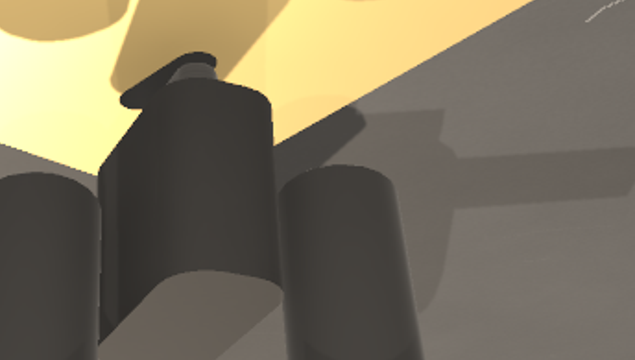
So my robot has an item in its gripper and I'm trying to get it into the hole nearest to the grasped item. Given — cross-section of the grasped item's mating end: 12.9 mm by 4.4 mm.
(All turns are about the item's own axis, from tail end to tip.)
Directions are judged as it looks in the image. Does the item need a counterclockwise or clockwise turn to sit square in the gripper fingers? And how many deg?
25.0 deg counterclockwise
